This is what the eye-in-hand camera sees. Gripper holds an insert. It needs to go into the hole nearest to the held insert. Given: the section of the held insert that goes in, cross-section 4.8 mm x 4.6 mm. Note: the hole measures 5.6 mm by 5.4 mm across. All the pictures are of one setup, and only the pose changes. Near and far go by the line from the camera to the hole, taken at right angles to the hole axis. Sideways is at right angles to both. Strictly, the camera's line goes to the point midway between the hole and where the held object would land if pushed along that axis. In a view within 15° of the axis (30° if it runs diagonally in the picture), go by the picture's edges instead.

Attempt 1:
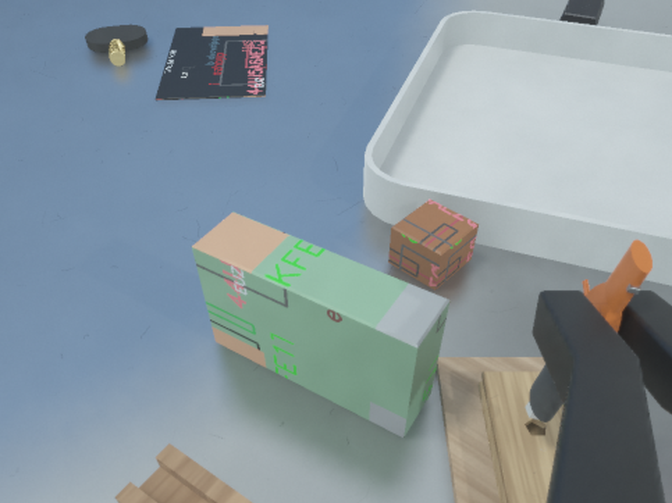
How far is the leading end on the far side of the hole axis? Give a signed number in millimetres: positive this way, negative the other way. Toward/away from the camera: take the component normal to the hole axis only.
-1
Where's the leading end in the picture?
[534, 412]
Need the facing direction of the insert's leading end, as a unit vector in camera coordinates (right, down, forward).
[-0.11, 0.64, 0.76]
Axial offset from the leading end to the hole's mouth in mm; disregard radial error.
8 mm

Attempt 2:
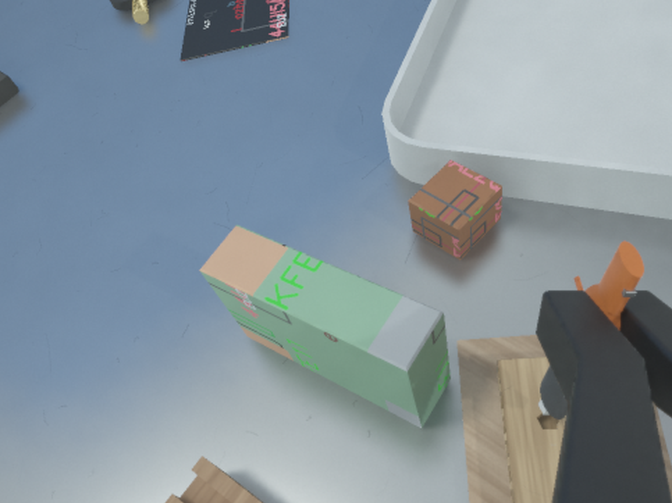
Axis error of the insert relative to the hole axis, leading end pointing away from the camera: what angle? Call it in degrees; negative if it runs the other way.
-13
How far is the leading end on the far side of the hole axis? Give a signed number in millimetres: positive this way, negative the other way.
1
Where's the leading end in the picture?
[548, 408]
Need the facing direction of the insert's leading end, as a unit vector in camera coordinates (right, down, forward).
[0.00, 0.62, 0.79]
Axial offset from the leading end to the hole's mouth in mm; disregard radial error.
6 mm

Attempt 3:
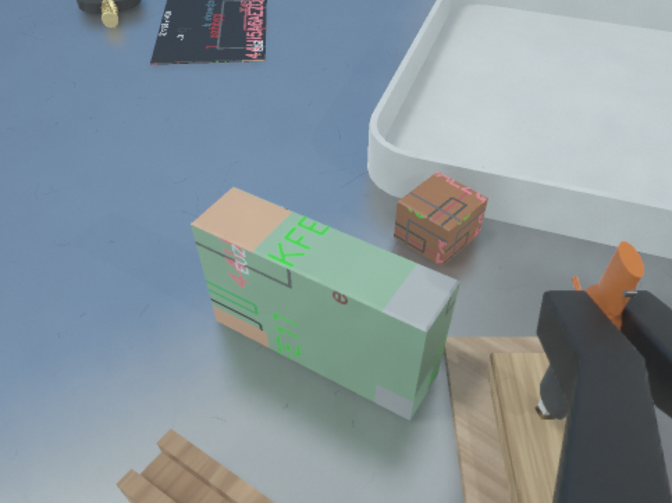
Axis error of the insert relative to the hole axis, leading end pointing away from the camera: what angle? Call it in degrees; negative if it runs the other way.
0
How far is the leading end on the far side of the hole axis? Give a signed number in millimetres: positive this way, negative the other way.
0
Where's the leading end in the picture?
[547, 408]
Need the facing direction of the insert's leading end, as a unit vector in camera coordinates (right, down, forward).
[0.00, 0.62, 0.79]
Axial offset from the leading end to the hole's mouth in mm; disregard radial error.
2 mm

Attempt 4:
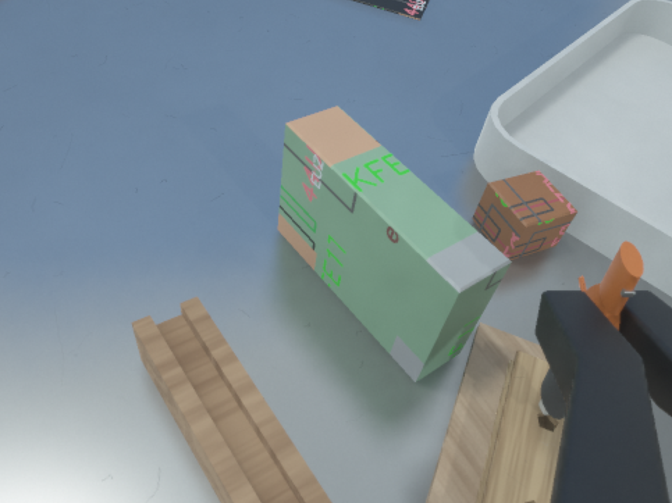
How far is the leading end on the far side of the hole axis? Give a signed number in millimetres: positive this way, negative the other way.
2
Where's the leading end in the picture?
[548, 408]
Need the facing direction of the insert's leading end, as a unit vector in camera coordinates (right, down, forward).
[0.00, 0.62, 0.79]
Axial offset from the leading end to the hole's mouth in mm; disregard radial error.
1 mm

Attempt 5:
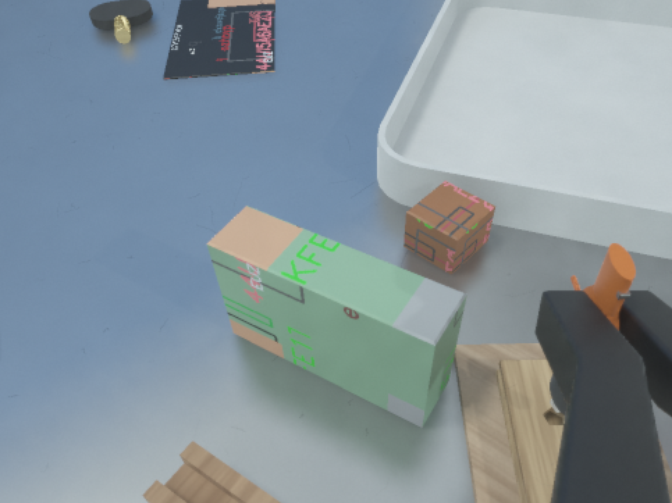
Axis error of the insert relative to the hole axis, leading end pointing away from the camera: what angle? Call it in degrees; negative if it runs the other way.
3
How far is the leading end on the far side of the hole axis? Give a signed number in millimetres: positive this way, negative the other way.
0
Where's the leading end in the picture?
[559, 405]
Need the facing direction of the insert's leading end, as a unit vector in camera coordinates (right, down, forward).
[0.09, 0.60, 0.80]
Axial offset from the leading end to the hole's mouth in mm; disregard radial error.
6 mm

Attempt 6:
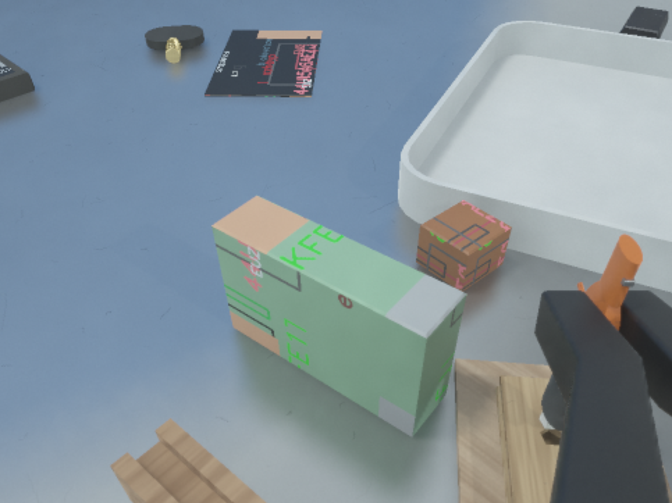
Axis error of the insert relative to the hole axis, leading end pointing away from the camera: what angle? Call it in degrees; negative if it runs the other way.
-3
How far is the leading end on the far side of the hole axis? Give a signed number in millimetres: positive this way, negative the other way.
2
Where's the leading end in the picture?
[549, 422]
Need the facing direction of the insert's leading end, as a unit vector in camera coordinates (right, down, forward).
[-0.03, 0.71, 0.70]
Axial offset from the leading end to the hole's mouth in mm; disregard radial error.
2 mm

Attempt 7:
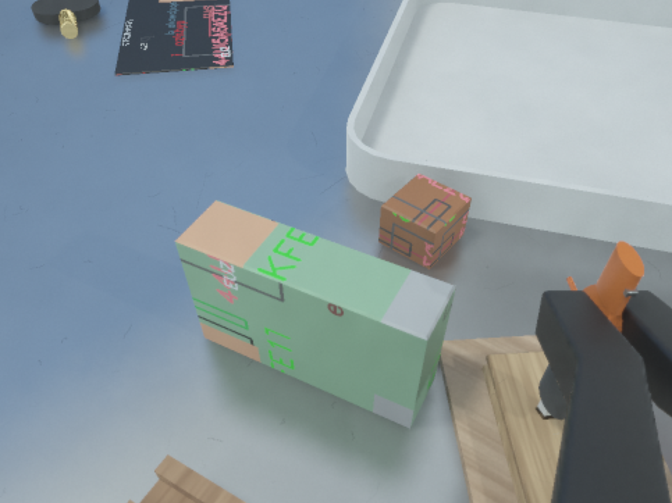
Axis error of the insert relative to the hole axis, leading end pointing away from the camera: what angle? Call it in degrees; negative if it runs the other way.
0
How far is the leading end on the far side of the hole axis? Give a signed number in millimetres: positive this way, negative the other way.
0
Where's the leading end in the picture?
[547, 408]
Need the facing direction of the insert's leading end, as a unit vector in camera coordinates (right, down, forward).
[0.00, 0.62, 0.78]
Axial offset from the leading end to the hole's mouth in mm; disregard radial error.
1 mm

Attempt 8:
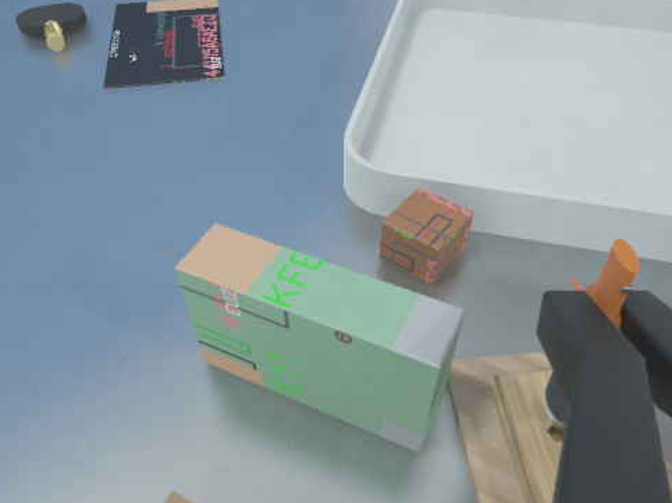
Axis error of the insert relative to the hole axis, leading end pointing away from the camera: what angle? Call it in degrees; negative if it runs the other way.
-1
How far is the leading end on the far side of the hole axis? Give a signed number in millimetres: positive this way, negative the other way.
3
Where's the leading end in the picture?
[554, 413]
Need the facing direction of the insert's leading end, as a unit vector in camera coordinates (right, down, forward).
[0.04, 0.65, 0.76]
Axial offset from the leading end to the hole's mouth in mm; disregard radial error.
2 mm
